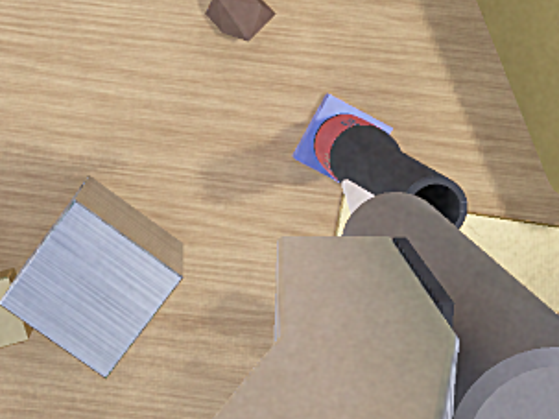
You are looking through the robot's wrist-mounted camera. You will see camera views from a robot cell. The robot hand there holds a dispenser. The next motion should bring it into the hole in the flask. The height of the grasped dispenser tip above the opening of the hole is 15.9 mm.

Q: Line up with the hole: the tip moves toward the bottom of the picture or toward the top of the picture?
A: down
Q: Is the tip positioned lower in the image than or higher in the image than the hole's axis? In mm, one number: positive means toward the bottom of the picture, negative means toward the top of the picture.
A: -7.6
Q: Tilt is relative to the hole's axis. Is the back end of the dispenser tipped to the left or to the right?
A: left
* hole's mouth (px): (434, 209)
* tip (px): (346, 184)
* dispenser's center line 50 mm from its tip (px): (392, 242)
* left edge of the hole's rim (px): (408, 209)
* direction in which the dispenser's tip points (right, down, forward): [0.04, -0.20, 0.98]
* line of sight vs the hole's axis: 18°
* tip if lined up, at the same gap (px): (456, 225)
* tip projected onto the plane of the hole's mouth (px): (333, 171)
